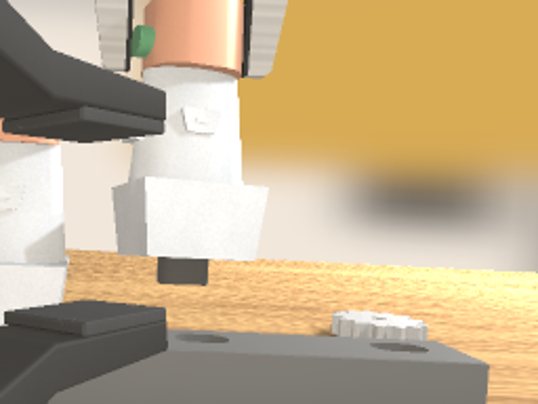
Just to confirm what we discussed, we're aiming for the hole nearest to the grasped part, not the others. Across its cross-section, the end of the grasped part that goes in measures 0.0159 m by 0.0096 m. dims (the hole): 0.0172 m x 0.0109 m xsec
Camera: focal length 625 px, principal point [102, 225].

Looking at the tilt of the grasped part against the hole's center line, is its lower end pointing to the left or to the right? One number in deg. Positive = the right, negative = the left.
1
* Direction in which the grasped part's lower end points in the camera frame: [-0.05, 1.00, -0.05]
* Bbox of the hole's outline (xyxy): [173, 333, 229, 343]

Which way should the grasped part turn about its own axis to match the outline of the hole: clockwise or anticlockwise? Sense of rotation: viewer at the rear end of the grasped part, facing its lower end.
Clockwise

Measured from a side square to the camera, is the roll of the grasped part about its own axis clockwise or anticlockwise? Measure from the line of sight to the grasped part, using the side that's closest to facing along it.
Anticlockwise

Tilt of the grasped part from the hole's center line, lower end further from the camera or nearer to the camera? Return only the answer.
Nearer

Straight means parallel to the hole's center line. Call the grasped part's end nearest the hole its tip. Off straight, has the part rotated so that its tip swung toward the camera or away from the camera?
Toward the camera
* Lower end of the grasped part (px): [182, 284]

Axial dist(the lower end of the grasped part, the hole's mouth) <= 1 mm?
No
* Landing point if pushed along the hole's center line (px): [179, 337]

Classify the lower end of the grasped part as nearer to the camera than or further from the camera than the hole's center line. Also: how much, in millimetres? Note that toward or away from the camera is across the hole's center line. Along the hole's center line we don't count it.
Hard to tell from this view: somewhere between 6.0 mm nearer and 6.0 mm further. I'd look again from closer, or from another side.
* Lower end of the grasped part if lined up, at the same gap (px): [204, 285]
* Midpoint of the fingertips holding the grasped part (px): [185, 73]
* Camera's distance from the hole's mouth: 19.6 cm
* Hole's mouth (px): [201, 338]
